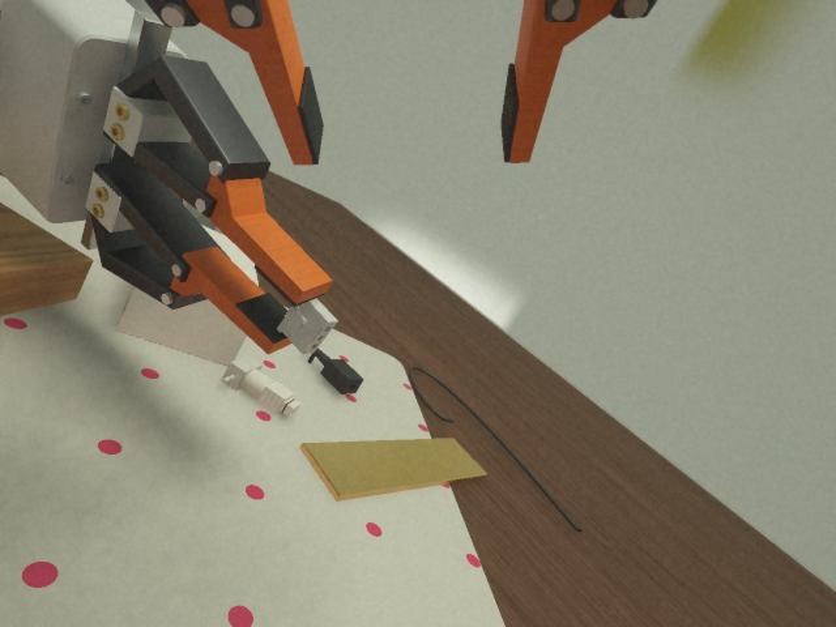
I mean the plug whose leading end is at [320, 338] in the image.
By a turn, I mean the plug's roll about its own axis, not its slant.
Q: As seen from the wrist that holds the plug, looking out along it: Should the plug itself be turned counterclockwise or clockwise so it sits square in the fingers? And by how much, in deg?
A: 15 degrees clockwise
